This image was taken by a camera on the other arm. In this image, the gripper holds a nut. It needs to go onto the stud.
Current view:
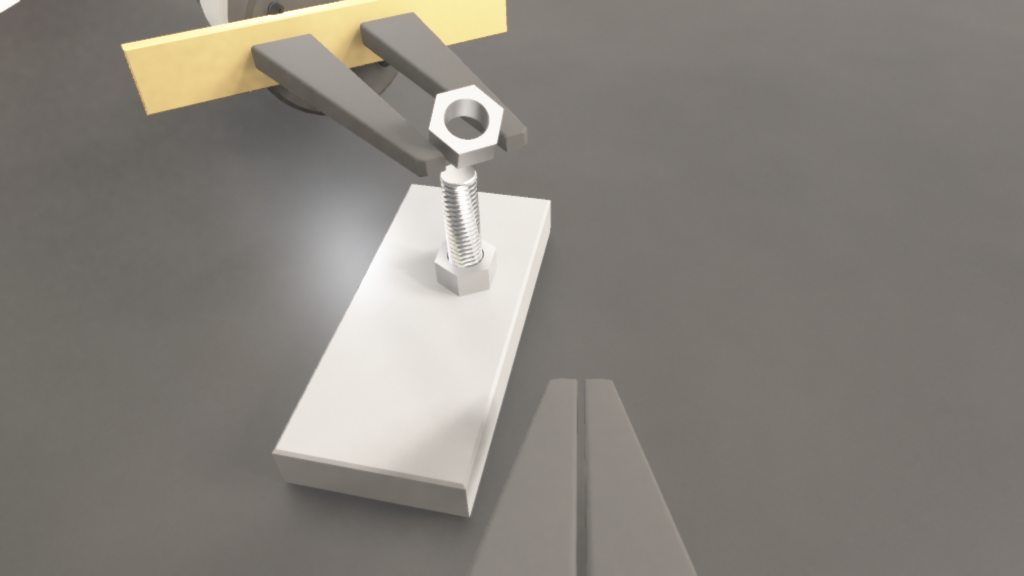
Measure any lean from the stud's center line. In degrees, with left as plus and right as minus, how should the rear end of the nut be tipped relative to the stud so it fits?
+5°

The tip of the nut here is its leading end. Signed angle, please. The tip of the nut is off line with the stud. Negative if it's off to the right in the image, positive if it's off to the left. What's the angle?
5°

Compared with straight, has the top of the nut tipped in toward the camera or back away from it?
It has tipped 30 degrees in toward the camera.

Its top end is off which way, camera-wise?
Toward the camera.

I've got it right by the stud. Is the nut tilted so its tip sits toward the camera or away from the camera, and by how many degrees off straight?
Tip away from the camera, 30°

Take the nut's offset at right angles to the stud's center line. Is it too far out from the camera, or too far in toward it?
Too far in toward the camera, 4.8 mm.

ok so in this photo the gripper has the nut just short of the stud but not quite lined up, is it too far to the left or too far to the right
too far to the right

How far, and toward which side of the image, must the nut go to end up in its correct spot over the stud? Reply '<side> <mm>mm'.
left 2.4mm
